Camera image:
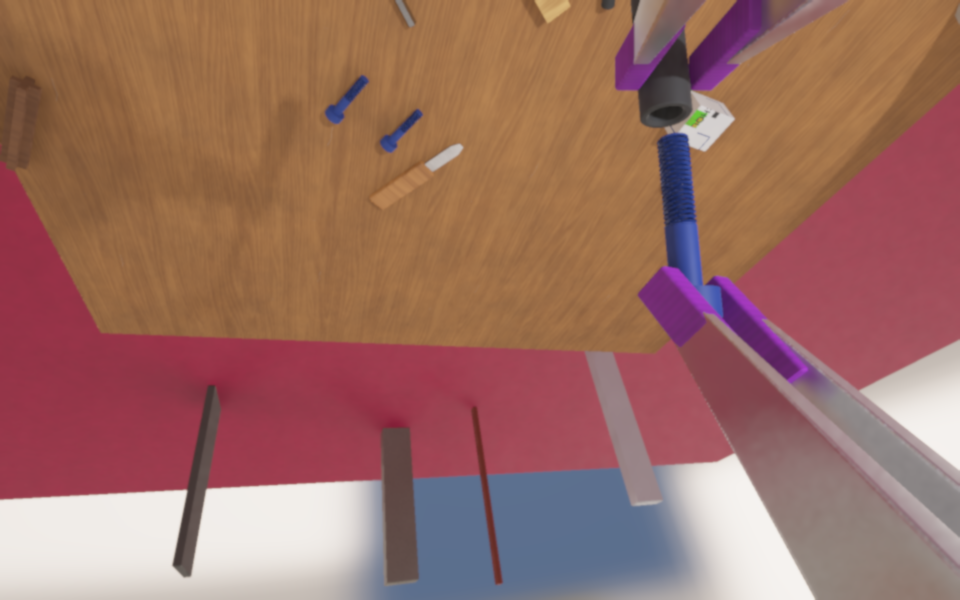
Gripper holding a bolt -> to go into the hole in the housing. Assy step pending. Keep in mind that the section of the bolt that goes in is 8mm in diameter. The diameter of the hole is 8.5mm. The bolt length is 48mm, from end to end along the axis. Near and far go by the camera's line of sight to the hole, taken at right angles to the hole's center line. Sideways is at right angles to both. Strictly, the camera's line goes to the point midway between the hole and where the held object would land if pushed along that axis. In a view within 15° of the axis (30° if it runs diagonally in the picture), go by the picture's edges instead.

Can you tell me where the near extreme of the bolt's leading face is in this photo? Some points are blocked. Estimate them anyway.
[672, 132]
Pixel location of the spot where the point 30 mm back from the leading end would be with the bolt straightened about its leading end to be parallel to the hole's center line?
[682, 250]
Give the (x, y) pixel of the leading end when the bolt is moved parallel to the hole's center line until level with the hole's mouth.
[670, 112]
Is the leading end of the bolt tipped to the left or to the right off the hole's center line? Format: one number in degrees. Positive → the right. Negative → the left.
0
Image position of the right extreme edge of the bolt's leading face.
[688, 136]
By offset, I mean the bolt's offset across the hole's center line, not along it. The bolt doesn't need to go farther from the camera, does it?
Yes, it does.
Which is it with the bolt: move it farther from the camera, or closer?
Move it farther from the camera, 1.6 mm.
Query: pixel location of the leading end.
[672, 139]
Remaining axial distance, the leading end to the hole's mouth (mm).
7.6 mm
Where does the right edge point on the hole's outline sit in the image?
[683, 112]
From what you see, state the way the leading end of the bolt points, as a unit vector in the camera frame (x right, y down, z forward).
[-0.02, -0.99, 0.16]
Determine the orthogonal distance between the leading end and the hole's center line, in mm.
2.0 mm
